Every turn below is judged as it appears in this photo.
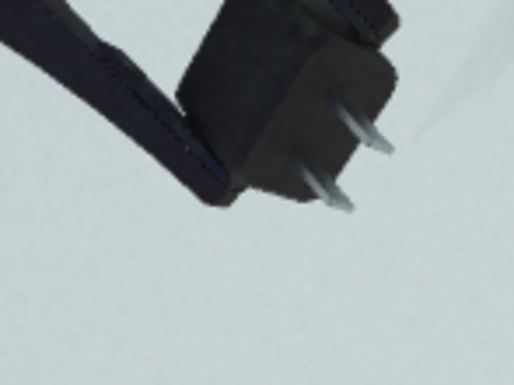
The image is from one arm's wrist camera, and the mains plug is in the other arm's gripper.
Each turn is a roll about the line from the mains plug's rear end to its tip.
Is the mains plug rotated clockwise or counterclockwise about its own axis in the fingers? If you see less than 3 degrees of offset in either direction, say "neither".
counterclockwise
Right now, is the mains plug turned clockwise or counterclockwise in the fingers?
counterclockwise
